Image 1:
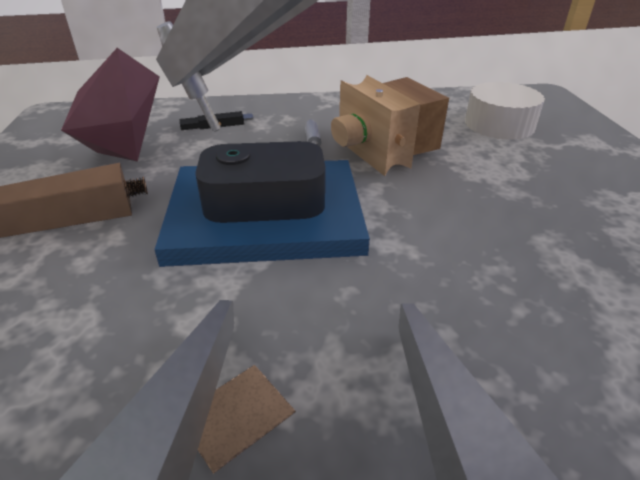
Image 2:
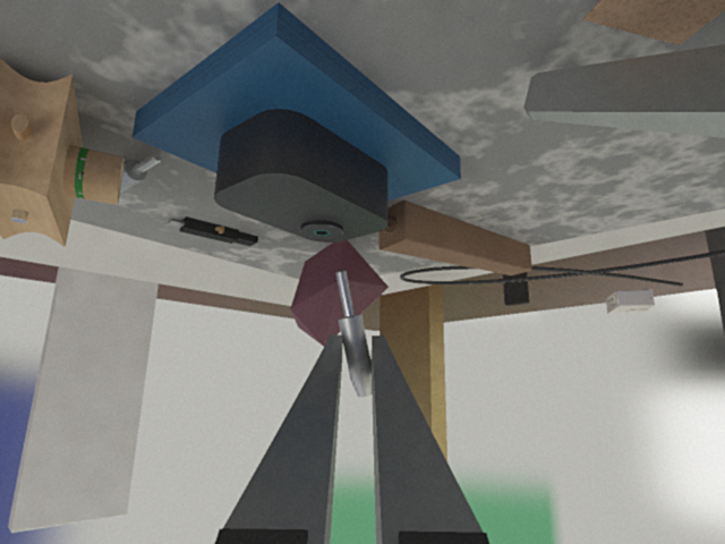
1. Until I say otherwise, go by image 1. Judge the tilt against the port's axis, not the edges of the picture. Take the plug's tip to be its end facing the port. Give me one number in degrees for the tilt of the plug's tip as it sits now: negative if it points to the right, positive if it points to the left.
-18°
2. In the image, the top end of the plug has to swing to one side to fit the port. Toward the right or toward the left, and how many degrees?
Toward the right, 18°
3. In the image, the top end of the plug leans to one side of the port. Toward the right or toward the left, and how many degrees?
Toward the left, 18°
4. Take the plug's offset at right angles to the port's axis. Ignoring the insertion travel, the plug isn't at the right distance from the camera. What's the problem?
It's too close to the camera.
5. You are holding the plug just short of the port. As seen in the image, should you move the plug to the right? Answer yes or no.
Yes
